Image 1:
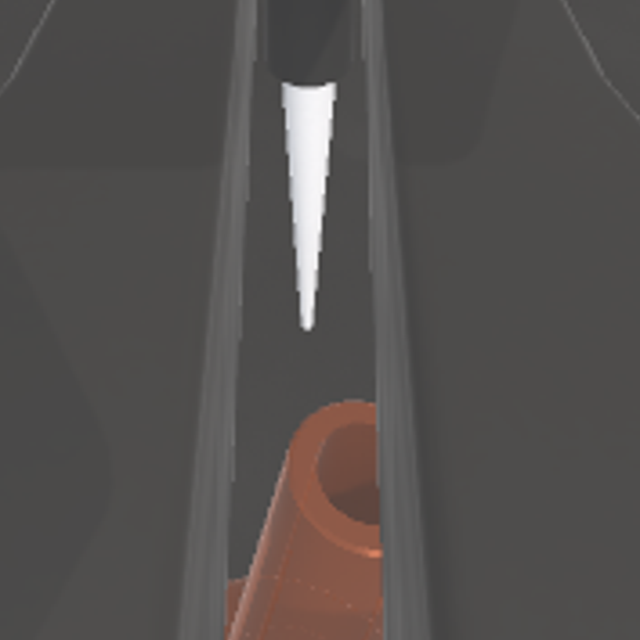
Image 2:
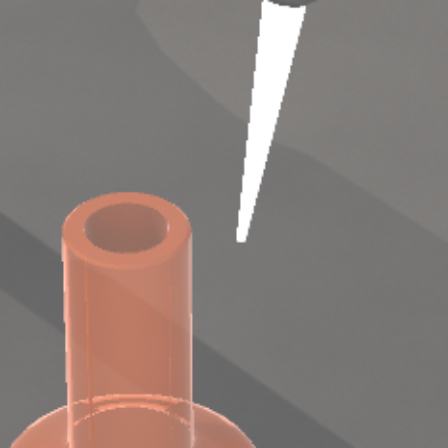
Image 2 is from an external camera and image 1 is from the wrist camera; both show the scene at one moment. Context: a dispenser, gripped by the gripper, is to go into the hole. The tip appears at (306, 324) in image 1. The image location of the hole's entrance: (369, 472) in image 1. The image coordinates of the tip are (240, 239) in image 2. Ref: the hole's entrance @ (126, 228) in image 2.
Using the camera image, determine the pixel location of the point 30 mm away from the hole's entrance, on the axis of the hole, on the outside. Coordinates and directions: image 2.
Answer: (122, 23)
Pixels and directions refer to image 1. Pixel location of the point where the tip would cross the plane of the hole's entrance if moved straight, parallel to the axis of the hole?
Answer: (301, 341)
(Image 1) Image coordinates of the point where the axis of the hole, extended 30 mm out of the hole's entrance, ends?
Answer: (451, 233)
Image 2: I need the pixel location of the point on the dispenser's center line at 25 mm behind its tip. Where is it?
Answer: (275, 54)
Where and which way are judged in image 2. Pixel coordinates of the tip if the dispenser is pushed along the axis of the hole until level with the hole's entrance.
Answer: (240, 255)
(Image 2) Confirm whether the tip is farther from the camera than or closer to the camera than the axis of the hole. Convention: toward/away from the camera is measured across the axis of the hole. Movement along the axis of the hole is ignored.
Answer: closer
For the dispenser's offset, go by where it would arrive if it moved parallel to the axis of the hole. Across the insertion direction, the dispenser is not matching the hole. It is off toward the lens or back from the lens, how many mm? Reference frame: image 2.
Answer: Toward the lens, 6 mm.
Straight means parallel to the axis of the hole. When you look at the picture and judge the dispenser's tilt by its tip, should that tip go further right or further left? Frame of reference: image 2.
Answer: The tip should go further right.
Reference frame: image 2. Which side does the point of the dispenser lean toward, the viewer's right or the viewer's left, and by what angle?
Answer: The viewer's left, 9.4°
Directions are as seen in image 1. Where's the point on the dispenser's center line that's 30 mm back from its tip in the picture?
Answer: (309, 88)
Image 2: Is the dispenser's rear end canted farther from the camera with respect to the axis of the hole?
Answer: yes
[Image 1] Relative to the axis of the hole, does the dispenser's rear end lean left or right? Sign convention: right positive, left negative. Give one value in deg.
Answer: -12.1
